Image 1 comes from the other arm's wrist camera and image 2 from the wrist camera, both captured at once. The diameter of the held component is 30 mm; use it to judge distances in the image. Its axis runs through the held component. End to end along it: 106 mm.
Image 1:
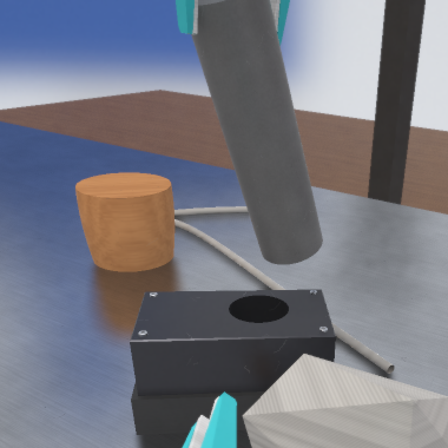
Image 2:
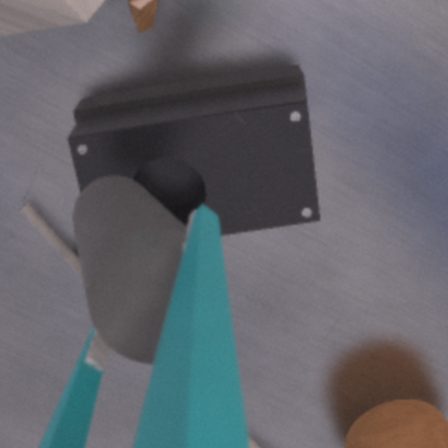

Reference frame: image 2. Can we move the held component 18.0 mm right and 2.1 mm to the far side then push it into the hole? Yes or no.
No. Swing the held component's tail end 9° left and 17° to the far side, pivoting on its tip. Then make that move, and guide it straight in.
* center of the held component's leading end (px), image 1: [291, 245]
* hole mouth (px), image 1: [259, 308]
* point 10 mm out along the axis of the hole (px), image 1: [258, 291]
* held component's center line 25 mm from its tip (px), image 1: [279, 198]
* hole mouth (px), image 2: [167, 193]
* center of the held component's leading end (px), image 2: [114, 217]
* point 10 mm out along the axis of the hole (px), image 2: [166, 203]
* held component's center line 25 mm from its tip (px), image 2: [120, 229]
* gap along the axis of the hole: 38.1 mm
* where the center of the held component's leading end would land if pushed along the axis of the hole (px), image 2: [126, 179]
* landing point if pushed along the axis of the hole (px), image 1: [290, 316]
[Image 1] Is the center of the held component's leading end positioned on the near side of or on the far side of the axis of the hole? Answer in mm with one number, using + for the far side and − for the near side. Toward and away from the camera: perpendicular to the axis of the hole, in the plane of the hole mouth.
-8.1
